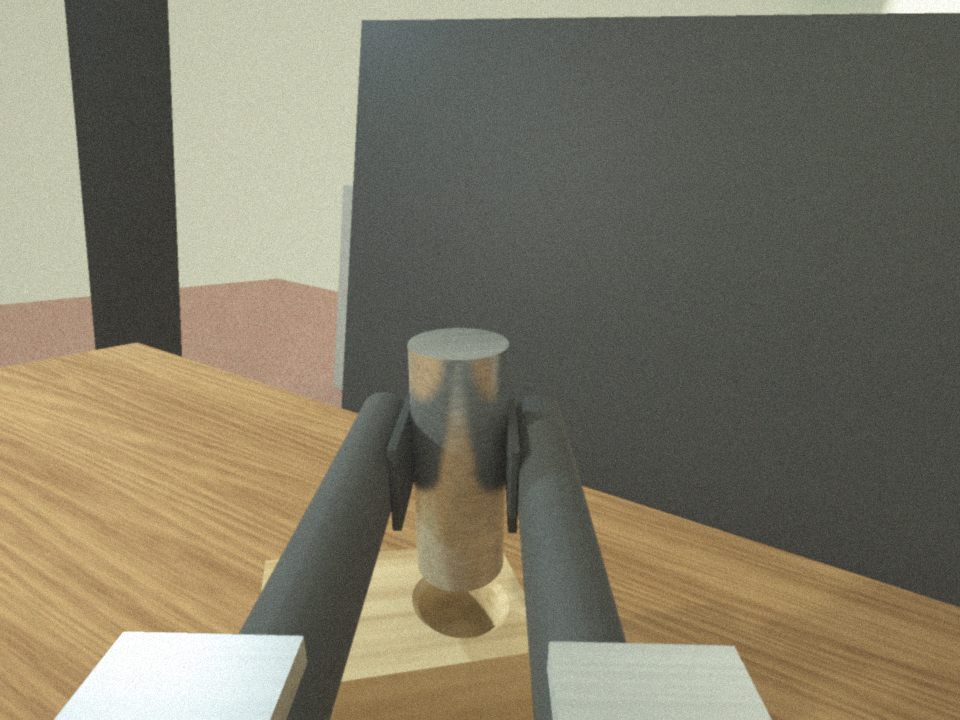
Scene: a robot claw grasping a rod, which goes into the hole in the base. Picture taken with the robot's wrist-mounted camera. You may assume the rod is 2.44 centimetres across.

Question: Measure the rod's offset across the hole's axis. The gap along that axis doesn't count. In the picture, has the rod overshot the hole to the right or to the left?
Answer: It has overshot to the left.
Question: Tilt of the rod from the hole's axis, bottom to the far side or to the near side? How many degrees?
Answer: Far side, 4°
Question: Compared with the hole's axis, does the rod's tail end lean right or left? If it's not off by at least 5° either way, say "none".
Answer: Left
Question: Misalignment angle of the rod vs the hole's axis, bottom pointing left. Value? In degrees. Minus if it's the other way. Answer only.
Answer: -7
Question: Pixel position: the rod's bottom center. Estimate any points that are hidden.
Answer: (460,559)
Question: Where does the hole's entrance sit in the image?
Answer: (460,599)
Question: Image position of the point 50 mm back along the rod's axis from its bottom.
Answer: (459,398)
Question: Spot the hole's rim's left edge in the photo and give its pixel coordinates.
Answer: (419,593)
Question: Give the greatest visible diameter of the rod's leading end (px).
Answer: 86 px
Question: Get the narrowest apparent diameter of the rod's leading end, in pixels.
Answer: 60 px
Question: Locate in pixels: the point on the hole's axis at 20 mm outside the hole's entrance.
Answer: (468,541)
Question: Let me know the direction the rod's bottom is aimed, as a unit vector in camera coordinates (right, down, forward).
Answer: [-0.01, 0.94, 0.35]
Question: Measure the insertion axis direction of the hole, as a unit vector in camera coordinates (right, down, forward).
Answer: [-0.12, 0.95, 0.28]
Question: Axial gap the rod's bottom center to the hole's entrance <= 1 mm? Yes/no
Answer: No
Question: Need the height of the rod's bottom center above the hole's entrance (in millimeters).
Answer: 14.6 mm
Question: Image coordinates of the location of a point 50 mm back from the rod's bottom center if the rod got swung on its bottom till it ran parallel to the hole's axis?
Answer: (482,395)
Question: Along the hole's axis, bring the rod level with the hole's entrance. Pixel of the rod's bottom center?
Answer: (454,601)
